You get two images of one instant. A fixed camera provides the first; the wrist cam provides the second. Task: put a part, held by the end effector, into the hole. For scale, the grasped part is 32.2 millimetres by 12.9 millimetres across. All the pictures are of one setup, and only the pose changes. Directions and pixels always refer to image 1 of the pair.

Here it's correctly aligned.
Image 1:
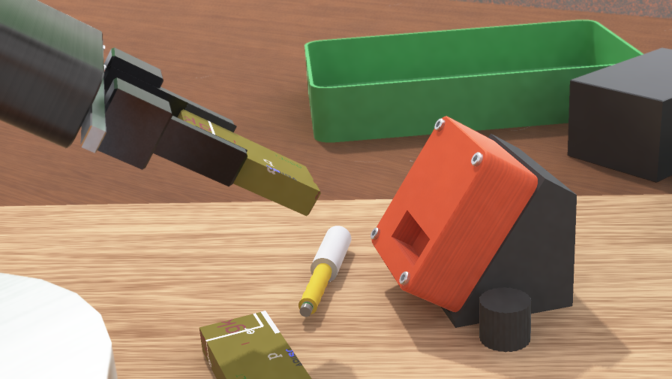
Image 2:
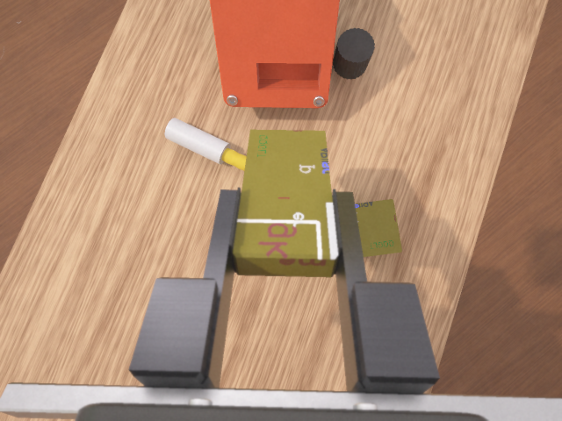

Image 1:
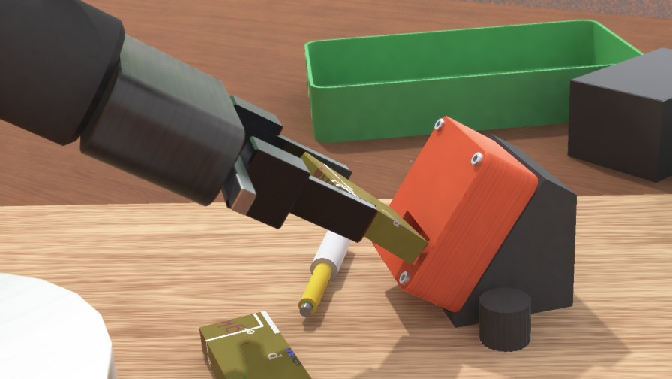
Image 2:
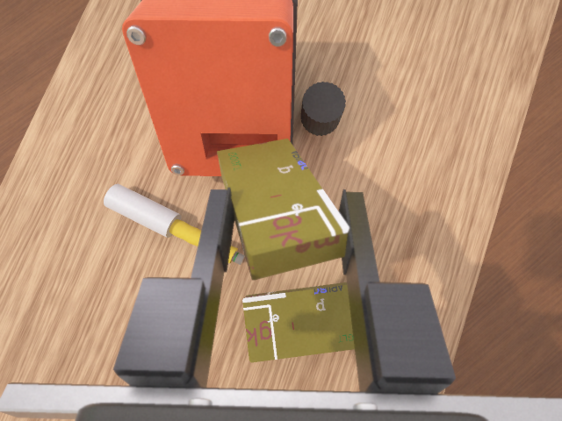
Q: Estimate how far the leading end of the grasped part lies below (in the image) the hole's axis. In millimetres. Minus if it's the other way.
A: 1
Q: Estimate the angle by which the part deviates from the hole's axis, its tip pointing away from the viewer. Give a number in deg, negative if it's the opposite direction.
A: 20
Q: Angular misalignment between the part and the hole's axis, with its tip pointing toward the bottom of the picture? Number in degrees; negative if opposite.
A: 5

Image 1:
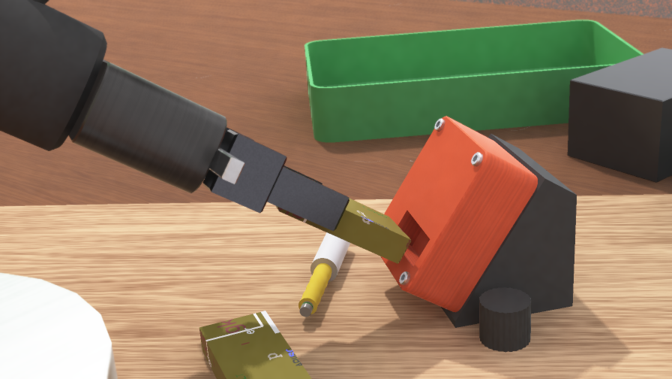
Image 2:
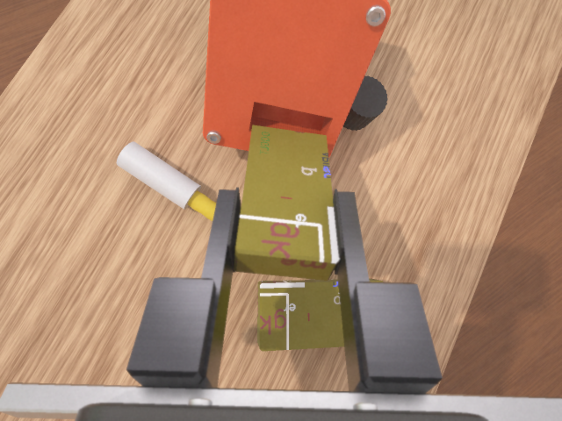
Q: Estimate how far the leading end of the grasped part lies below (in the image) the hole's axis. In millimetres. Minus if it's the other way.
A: 4
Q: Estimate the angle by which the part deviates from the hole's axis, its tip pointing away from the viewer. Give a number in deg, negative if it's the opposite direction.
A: 0
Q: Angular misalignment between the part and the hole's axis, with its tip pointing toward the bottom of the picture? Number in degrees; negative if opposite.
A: 0
